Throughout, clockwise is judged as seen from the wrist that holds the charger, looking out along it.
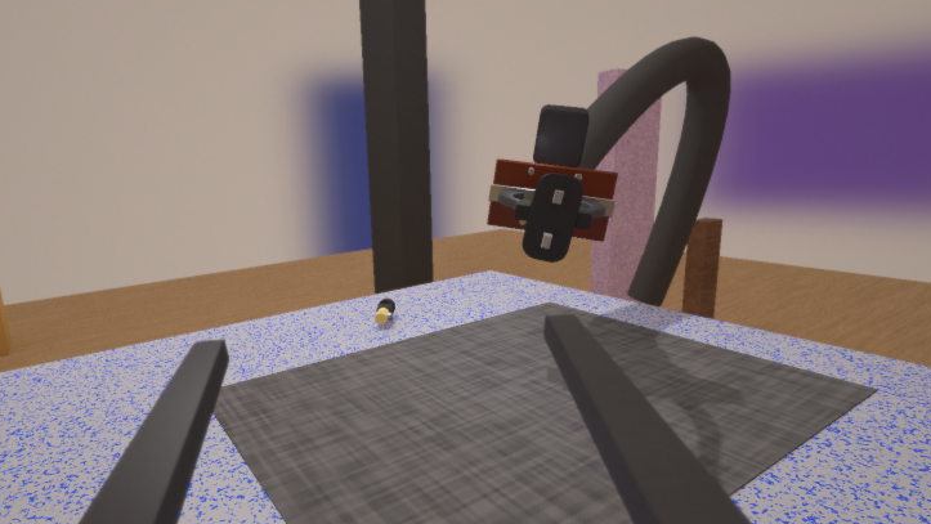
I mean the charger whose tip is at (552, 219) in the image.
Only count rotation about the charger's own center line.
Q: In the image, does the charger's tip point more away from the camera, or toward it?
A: toward
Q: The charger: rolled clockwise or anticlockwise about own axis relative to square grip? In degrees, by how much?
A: 4° anticlockwise
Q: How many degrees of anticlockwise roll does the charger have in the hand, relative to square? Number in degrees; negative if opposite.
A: 4
